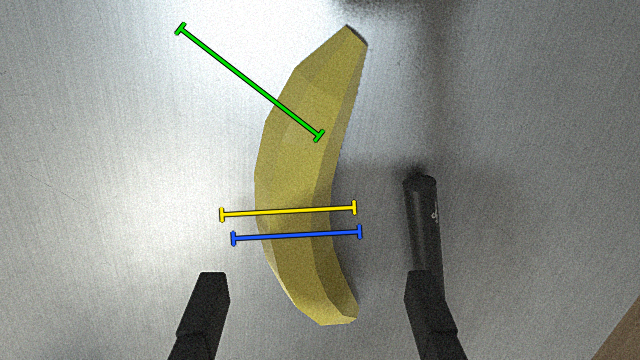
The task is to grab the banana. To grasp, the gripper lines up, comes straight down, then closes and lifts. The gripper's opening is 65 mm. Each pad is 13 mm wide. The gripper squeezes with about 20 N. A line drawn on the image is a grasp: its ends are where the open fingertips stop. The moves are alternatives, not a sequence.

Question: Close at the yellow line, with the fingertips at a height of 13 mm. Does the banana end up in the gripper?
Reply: Yes.

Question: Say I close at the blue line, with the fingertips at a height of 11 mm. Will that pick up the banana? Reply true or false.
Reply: true
